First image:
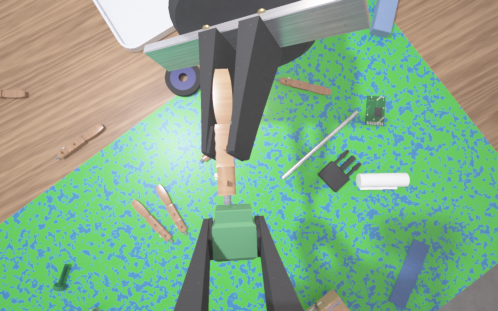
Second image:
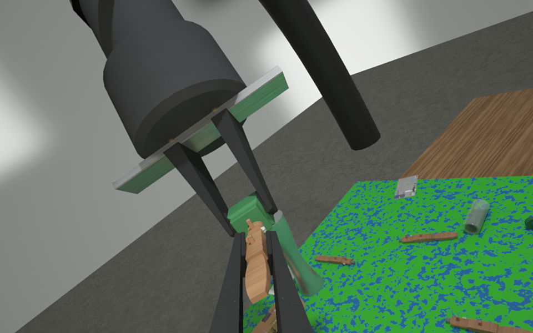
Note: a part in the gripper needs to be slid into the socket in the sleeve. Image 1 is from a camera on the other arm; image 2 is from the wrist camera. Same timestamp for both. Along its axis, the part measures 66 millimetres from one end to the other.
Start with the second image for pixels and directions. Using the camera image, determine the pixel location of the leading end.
[255, 223]
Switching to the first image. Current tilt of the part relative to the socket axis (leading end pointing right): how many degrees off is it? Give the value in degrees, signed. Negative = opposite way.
0
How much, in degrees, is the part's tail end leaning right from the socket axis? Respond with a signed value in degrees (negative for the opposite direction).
0
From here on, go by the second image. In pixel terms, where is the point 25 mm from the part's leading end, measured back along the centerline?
[256, 243]
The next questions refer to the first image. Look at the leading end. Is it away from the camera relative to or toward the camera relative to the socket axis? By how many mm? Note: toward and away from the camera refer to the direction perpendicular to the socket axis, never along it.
0 mm
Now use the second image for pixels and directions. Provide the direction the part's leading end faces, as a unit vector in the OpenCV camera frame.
[-0.05, -0.21, 0.98]
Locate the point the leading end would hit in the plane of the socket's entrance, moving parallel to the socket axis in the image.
[255, 222]
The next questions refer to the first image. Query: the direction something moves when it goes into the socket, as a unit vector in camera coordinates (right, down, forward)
[0.04, 1.00, 0.02]
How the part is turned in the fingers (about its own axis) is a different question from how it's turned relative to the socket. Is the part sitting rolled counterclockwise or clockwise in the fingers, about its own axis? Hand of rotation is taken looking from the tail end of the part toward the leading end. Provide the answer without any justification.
Counterclockwise
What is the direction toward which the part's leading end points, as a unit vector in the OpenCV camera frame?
[0.04, 1.00, 0.02]
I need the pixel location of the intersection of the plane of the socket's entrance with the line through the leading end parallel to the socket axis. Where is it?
[227, 207]
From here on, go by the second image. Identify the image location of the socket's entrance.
[251, 225]
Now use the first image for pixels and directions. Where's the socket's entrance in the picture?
[233, 206]
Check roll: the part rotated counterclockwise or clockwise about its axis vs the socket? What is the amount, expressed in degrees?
Hard to tell from this view: somewhere between 14° clockwise and 22° counterclockwise. I'd look again from closer, or from another side.
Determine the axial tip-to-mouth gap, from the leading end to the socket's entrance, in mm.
1
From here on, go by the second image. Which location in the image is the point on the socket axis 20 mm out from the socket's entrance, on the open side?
[251, 241]
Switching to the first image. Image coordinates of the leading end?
[227, 204]
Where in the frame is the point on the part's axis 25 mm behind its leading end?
[225, 153]
